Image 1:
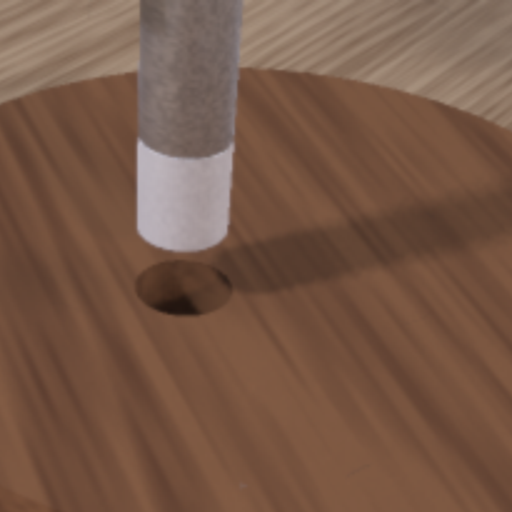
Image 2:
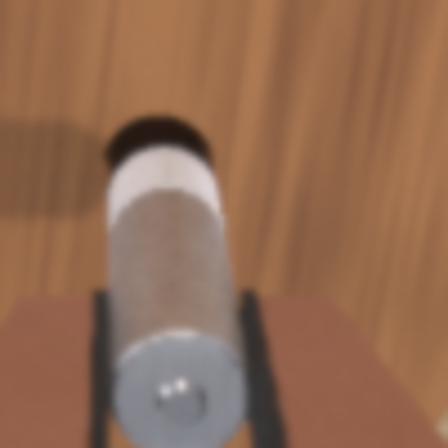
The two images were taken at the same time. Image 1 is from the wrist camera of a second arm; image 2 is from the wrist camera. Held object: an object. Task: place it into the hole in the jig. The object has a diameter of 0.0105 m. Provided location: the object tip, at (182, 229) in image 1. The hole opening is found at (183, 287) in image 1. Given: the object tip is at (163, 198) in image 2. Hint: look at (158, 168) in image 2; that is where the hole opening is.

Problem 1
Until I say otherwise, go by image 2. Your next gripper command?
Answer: Shift the object 0.5 mm toward the viewer. Then guide it straight in.
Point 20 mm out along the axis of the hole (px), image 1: (190, 132)
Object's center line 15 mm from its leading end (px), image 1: (187, 106)
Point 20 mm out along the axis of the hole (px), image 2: (164, 238)
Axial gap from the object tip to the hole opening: 7.7 mm
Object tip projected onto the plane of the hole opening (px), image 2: (160, 173)
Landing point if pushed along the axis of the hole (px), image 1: (179, 285)
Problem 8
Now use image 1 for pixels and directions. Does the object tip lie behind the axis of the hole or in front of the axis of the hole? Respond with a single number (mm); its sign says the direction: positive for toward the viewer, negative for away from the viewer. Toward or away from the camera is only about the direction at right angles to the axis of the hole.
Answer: -0.3
